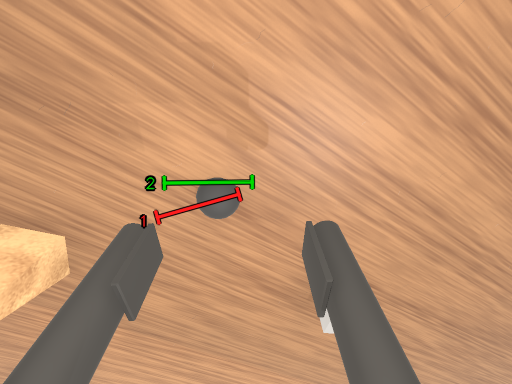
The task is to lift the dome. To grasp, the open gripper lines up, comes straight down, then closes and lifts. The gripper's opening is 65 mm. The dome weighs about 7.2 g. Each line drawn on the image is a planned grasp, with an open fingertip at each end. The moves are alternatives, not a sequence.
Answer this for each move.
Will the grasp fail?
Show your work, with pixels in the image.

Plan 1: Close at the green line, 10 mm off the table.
Open fingertips: [164, 183] and [252, 182]
Way in: clear.
The fingers overlap it by 6 mm from their tips.
They meet a corner or a slope.
That's too steep for friction to hold.
Answer: Yes

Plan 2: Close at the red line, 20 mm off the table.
Open fingertips: [157, 217] and [238, 194]
Way in: clear.
Between the pads: nothing. They close 2 mm short of it.
Answer: Yes
